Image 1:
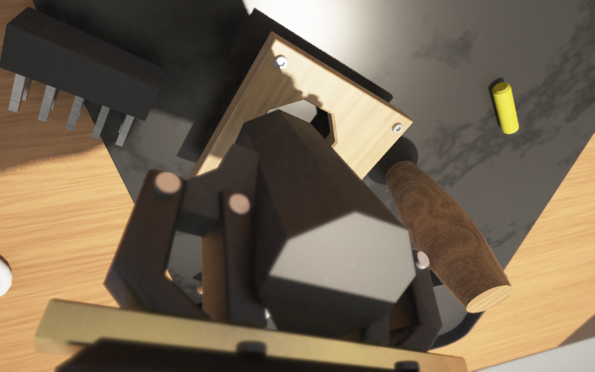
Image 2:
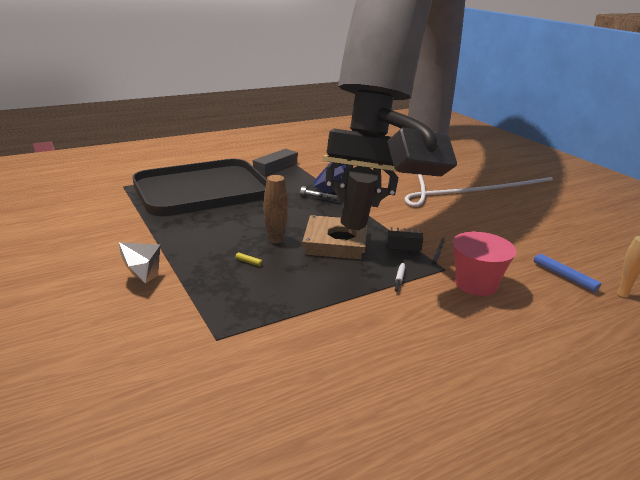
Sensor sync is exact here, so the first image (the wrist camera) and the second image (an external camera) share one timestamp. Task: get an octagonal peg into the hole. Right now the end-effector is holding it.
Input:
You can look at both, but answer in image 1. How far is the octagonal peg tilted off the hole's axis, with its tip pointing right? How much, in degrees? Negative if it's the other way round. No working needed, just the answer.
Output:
-5

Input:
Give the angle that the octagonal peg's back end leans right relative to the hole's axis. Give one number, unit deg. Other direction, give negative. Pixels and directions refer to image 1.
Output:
5

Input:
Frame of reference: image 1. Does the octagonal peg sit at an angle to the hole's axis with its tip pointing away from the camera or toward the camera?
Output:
away

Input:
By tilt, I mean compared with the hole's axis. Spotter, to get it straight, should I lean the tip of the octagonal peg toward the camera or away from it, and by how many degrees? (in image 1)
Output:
Toward the camera, 13°

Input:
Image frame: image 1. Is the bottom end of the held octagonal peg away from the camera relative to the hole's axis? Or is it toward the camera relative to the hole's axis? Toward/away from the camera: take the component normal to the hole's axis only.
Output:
toward

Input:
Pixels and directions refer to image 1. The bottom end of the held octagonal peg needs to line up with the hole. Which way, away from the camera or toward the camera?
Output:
away

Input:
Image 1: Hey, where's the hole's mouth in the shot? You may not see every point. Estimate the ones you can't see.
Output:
[295, 141]

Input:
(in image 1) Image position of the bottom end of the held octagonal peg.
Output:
[275, 154]

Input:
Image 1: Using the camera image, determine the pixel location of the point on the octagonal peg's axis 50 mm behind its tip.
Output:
[317, 236]

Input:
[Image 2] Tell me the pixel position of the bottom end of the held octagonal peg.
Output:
[353, 221]

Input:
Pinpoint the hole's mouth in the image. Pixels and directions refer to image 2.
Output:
[342, 232]

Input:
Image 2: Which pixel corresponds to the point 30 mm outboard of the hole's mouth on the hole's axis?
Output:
[343, 209]

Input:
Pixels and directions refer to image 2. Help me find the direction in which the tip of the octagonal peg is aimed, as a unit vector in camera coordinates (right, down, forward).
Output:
[-0.12, 0.75, 0.65]

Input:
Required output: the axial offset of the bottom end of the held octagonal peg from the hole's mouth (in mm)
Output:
15.2 mm

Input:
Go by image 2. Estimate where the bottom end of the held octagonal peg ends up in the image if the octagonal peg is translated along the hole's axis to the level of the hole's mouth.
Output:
[352, 232]

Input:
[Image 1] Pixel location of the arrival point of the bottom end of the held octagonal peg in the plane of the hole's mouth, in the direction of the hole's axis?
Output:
[268, 131]
